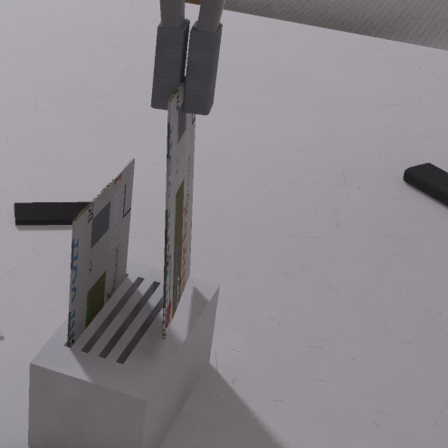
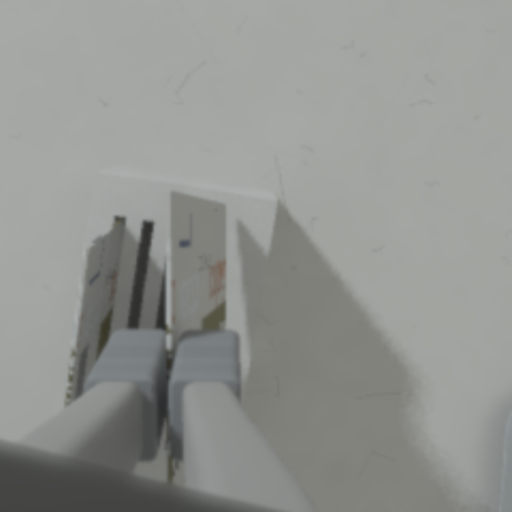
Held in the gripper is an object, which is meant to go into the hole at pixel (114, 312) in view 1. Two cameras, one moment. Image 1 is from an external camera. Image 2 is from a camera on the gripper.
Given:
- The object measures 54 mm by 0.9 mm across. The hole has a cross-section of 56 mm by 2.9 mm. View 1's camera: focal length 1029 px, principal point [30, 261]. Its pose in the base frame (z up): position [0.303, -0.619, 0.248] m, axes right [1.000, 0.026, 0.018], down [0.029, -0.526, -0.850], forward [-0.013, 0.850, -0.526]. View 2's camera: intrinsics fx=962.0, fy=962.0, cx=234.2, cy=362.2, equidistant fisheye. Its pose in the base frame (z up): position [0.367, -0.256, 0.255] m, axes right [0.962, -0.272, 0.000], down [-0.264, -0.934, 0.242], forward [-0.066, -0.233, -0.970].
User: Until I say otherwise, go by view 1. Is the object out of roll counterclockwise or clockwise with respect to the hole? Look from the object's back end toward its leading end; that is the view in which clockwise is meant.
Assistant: counterclockwise
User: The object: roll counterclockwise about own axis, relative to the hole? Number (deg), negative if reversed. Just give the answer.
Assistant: +9
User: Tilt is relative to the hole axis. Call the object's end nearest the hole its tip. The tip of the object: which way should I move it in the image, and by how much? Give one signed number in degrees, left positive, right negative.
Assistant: 4°
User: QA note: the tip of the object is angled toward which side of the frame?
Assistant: Right
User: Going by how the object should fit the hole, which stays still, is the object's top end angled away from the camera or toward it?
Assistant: The top end is angled 7 degrees away from the camera.
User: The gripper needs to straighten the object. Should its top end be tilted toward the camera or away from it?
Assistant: toward
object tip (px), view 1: [176, 305]
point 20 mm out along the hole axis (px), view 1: [117, 268]
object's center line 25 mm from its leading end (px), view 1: [178, 243]
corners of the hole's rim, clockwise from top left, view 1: [138, 276], [144, 278], [87, 353], [80, 351]
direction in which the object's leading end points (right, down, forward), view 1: [0.03, 0.91, 0.42]
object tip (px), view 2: [224, 319]
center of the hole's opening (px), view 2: [131, 334]
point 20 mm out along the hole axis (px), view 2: [122, 353]
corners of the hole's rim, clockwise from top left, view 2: [142, 219], [154, 221], [122, 442], [111, 441]
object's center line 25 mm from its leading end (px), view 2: [213, 330]
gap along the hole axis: 5 mm
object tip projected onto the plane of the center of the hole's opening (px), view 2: [224, 314]
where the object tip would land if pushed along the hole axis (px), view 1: [175, 316]
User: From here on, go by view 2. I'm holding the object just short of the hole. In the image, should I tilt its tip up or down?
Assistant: Up
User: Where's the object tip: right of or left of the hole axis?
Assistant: right
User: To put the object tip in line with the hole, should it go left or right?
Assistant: left
